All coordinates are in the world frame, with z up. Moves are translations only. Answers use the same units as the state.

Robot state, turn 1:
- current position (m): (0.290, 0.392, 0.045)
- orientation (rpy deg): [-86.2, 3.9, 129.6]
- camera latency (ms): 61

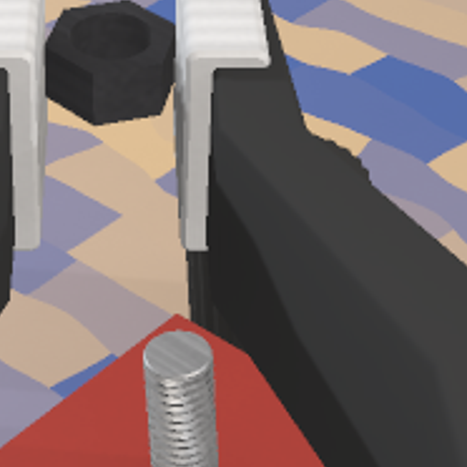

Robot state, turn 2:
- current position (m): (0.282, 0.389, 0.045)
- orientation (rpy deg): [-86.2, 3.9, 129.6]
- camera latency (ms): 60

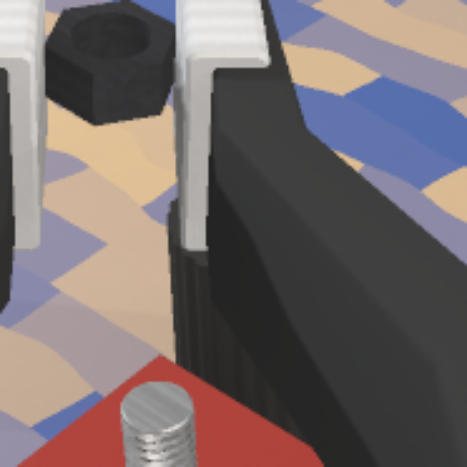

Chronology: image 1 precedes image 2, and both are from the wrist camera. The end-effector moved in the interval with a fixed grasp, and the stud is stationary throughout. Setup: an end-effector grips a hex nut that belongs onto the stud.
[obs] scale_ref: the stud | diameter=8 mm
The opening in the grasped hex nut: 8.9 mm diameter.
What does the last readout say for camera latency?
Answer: 60 ms
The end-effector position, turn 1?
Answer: (0.290, 0.392, 0.045)
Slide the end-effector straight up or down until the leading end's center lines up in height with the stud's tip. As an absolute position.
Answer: (0.282, 0.389, 0.016)
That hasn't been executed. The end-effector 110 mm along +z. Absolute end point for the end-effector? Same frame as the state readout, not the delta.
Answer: (0.282, 0.389, 0.155)
